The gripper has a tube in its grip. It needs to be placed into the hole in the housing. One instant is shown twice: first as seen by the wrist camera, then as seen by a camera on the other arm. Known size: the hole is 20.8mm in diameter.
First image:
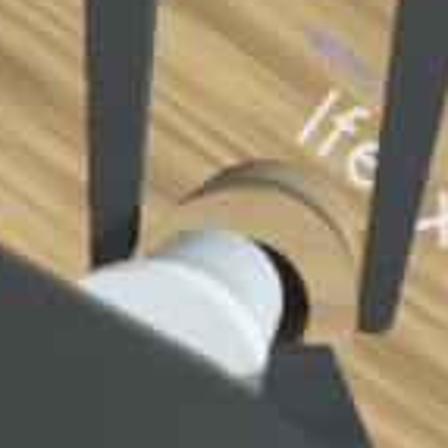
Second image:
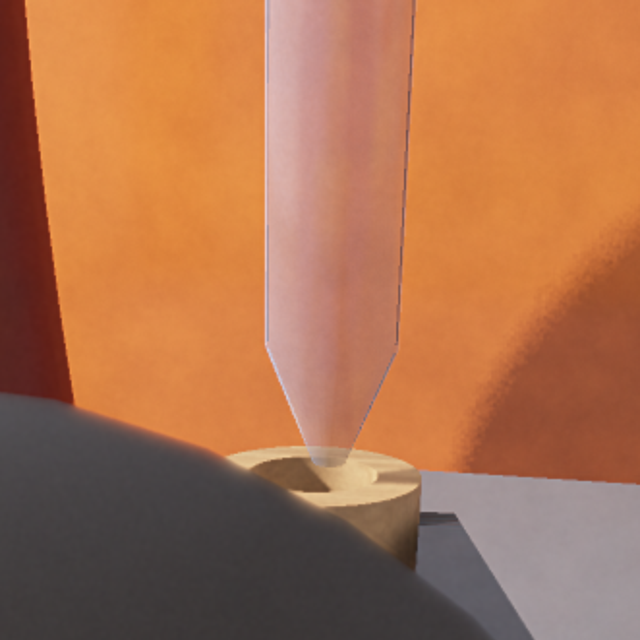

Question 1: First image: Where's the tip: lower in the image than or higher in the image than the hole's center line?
higher
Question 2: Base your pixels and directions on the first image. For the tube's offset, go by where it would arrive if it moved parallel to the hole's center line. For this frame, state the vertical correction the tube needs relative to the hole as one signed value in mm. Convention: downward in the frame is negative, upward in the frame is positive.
-3.8 mm
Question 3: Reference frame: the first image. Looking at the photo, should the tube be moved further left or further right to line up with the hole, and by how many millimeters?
Further right, 2.5 mm
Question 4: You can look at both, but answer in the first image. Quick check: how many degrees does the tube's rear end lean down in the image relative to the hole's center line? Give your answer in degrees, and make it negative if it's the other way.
-1
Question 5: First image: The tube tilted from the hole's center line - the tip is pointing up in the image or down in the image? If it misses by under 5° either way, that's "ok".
ok
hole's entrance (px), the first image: [238, 308]
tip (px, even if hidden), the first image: [220, 285]
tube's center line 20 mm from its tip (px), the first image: [206, 303]
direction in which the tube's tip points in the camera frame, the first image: [0.07, -0.20, 0.98]
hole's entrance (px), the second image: [313, 473]
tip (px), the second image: [329, 462]
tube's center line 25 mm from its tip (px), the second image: [333, 295]
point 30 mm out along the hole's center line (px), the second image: [315, 277]
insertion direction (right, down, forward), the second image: [-0.03, 0.93, 0.36]
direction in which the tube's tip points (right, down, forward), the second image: [-0.03, 0.93, 0.38]
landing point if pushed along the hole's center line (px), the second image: [328, 480]
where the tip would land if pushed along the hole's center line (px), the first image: [221, 282]
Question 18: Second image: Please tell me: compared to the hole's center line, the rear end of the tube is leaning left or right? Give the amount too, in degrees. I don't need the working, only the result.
0°
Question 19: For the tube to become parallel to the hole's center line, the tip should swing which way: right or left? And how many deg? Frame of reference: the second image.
0°
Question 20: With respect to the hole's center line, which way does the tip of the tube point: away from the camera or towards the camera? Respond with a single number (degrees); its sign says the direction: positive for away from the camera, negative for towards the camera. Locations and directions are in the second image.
+1
